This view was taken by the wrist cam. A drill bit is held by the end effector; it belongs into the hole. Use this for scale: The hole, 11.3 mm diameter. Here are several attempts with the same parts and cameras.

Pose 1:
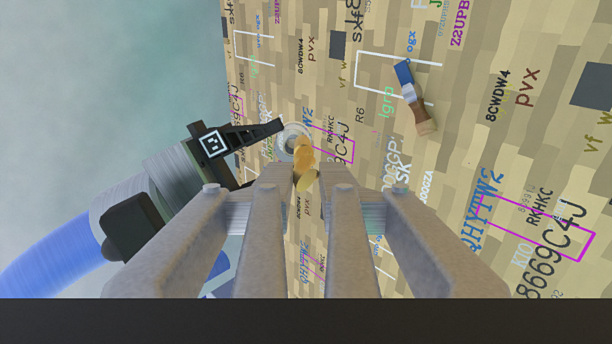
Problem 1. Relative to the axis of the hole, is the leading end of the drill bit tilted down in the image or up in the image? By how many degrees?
2° down
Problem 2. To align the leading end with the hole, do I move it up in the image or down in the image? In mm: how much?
4 mm down
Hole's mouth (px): (292, 147)
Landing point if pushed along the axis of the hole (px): (302, 141)

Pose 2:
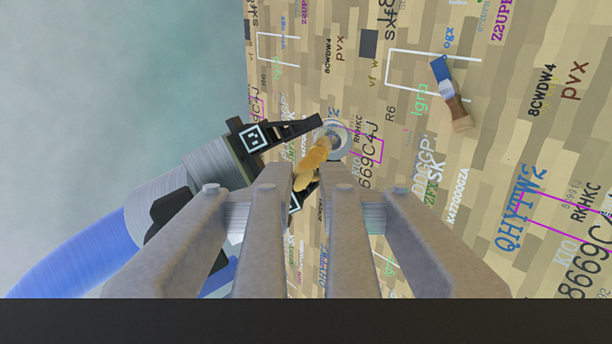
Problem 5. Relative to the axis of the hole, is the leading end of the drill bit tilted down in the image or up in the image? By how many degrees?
0°
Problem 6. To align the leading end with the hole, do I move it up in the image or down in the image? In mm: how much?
0 mm
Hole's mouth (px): (333, 142)
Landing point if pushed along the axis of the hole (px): (324, 142)

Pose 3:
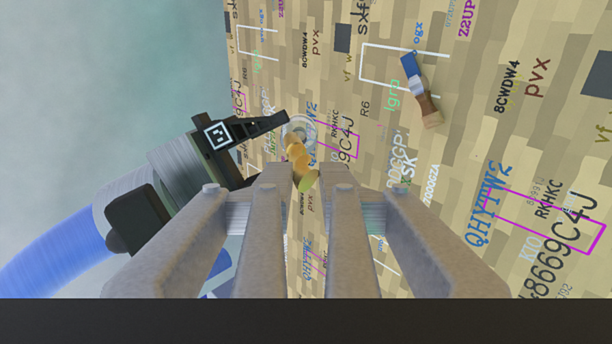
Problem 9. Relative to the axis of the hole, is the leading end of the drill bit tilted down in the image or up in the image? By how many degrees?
0°
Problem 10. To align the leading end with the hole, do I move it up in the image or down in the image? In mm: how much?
1 mm down
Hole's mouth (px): (298, 139)
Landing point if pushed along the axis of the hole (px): (291, 138)
